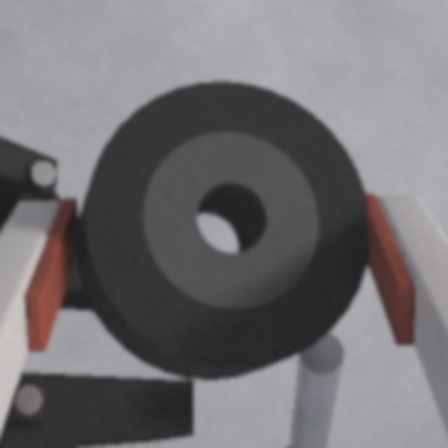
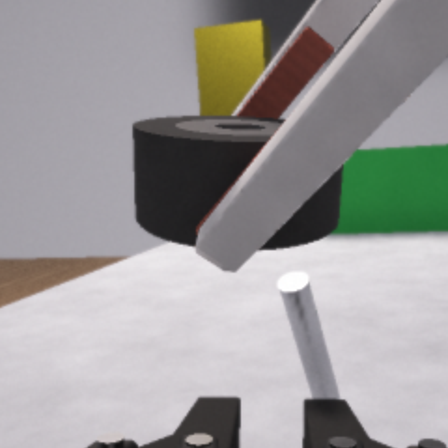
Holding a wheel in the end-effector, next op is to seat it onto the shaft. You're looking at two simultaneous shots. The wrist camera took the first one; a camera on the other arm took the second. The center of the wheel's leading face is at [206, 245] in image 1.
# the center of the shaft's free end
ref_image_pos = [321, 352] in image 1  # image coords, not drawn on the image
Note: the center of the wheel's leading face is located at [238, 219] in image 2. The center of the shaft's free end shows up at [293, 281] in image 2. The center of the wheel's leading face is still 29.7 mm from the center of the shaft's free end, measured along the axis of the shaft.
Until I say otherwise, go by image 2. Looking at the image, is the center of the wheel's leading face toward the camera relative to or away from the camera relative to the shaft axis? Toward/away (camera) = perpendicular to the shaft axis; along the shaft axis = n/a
toward
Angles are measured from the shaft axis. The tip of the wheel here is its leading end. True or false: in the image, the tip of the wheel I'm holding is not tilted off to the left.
False
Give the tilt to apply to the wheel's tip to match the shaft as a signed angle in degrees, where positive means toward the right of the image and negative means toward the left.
+18°
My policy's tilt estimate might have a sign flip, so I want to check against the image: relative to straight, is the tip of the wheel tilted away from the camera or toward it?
The tip is tilted toward the camera.
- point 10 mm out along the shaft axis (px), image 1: [325, 327]
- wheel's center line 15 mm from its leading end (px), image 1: [227, 222]
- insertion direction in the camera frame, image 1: [0.02, 0.62, 0.79]
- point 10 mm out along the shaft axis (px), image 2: [283, 248]
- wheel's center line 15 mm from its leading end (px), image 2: [240, 141]
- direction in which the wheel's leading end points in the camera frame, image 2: [-0.04, 0.96, 0.28]
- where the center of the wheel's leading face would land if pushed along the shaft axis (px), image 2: [275, 334]
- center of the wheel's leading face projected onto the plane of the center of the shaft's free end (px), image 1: [212, 329]
